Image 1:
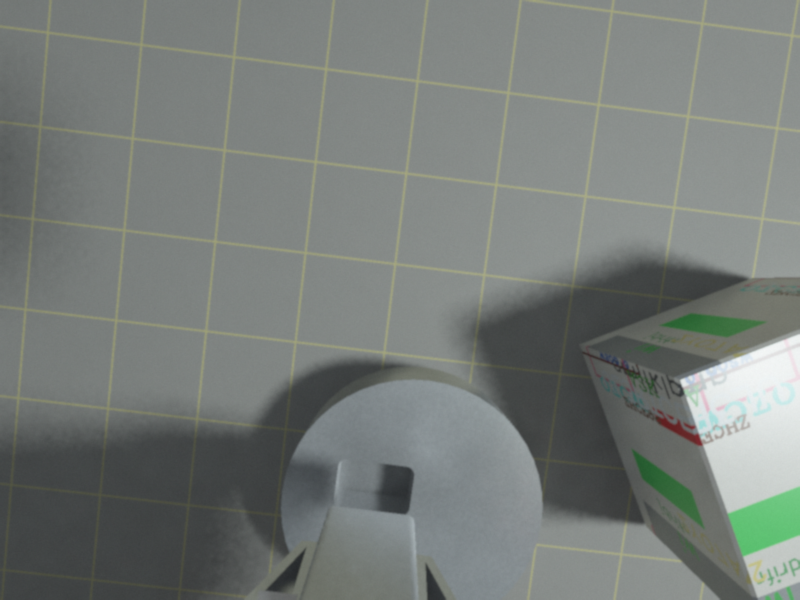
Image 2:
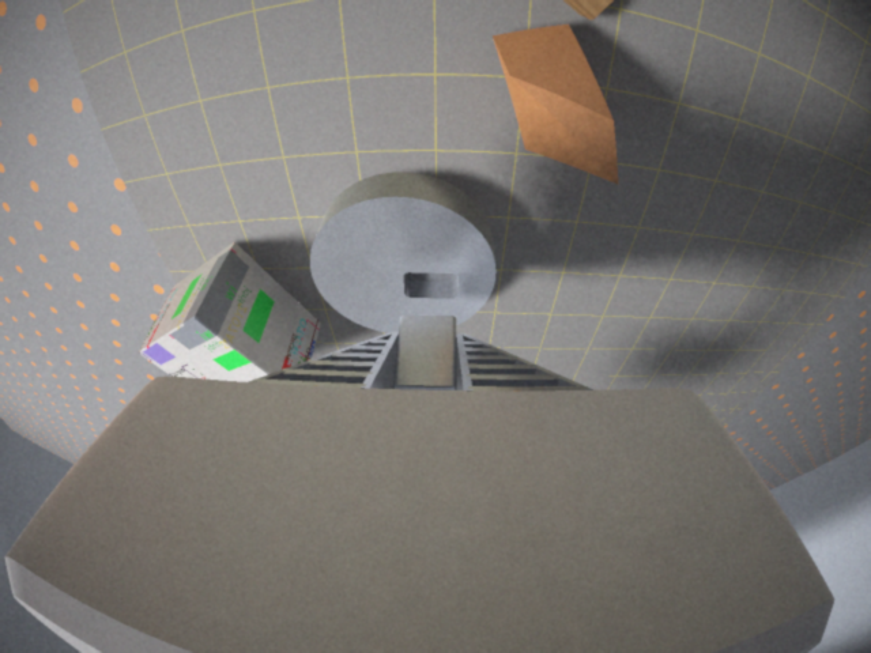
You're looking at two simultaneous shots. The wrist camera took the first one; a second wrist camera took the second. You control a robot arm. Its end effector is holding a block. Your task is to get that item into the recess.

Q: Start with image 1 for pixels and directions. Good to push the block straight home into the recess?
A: Yes. It's lined up and straight, so push it straight in.

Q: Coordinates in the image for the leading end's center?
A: (368, 536)

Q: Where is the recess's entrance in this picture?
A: (374, 487)

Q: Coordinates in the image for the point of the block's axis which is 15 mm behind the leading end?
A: (360, 595)

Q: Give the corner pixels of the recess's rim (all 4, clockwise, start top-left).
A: (339, 457), (415, 467), (408, 516), (332, 507)

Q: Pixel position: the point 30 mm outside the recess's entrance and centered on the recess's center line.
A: (364, 578)

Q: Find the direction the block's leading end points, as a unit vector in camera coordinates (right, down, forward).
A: [0.00, -0.05, 1.00]

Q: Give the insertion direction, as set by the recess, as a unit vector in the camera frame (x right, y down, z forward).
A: [-0.01, -0.05, 1.00]

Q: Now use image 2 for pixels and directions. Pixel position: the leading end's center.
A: (428, 326)

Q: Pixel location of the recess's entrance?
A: (430, 286)

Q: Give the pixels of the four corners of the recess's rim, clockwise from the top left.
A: (403, 272), (458, 273), (456, 299), (404, 297)

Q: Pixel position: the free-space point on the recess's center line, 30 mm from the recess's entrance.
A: (426, 358)

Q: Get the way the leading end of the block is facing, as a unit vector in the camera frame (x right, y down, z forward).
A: [0.03, -0.77, 0.64]

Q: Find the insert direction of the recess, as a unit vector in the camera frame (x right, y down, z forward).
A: [0.04, -0.77, 0.64]

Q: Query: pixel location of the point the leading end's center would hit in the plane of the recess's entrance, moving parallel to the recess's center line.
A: (431, 284)

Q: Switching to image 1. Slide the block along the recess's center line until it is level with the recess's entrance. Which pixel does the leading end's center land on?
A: (373, 489)
